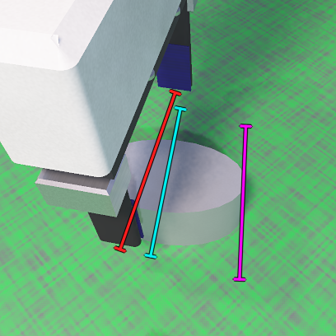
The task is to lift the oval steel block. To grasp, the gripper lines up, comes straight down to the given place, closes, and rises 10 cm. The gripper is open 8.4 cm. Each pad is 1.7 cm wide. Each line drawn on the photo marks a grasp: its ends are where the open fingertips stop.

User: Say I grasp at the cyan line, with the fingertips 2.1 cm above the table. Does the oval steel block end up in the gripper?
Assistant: Yes.
